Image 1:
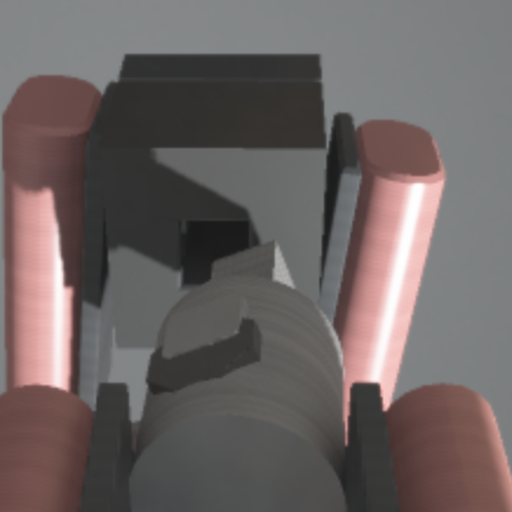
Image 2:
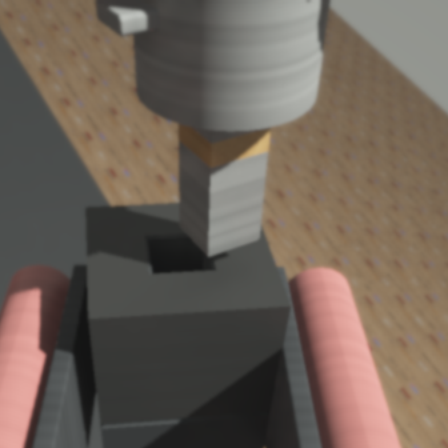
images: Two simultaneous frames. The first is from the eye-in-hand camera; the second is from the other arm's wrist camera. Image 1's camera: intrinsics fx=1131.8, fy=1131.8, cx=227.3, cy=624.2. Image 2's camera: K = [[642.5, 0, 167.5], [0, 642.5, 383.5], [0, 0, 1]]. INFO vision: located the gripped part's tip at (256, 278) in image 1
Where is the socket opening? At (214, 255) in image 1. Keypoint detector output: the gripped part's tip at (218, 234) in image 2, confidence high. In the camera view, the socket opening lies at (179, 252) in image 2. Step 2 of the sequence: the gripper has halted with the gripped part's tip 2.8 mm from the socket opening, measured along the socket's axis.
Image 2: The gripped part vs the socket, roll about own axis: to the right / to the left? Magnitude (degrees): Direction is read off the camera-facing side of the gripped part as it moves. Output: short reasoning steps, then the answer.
Across its tip, its midline runs from (193, 242) to (243, 226)
Matched to the socket, that would run from (189, 236) to (247, 231)
So it's rolled about 22° to the right
So: Right, 22°

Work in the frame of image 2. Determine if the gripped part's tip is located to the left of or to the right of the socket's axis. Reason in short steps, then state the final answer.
Tip at (218, 234), socket at (179, 252)
Gap along the axis ≈ 2.8 mm
Pushed straight in, it lands at (217, 255)
Its miss has a component of 38.0 px to the right
Scale that way ≈ 8.68 px/mm
Offset = 38.0 / 8.68 = 4.4 mm
So: Right

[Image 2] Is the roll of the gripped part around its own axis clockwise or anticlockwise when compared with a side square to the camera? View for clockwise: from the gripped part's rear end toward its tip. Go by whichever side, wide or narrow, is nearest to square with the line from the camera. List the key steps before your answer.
Across its tip, its midline runs from (193, 242) to (243, 226)
Square to the camera, that would run from (189, 233) to (248, 234)
So it's rolled about 32° anticlockwise
So: Anticlockwise

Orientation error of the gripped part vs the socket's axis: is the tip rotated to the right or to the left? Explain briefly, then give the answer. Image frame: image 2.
Tip at (218, 234)
20 mm back along its center line: (226, 43)
If it were straight, that would be at (233, 42)
The difference has a component of 6.1 px to the left
At about 11.24 px/mm, that's 6.1 / 11.24 = 0.5 mm
Its rear end leans asin(0.5 / 20) = 1° that way, so its tip points to the right
So: Right
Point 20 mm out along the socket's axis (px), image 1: (204, 364)
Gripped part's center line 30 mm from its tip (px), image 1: (240, 461)
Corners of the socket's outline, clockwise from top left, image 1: (178, 222), (248, 222), (248, 287), (181, 286)
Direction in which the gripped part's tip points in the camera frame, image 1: [0.06, -0.70, 0.71]
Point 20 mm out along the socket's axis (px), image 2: (183, 73)
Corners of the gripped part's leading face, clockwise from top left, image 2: (179, 227), (228, 212), (259, 240), (208, 257)
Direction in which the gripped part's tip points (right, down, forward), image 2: [0.02, 0.68, 0.73]
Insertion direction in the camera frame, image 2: [-0.01, 0.68, 0.73]
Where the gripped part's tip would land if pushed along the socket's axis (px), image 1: (257, 264)

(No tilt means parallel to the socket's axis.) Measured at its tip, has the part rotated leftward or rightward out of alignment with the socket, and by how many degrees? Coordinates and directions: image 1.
Rightward, 2°
